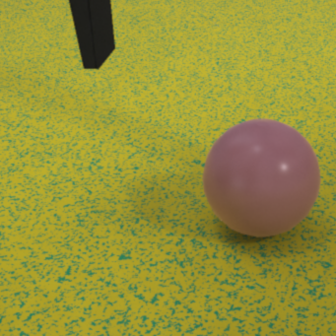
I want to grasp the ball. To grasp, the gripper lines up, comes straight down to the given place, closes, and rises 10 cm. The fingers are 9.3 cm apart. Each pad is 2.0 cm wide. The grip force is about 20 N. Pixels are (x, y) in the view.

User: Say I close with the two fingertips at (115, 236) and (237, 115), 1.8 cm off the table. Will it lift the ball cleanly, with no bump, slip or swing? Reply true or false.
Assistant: false
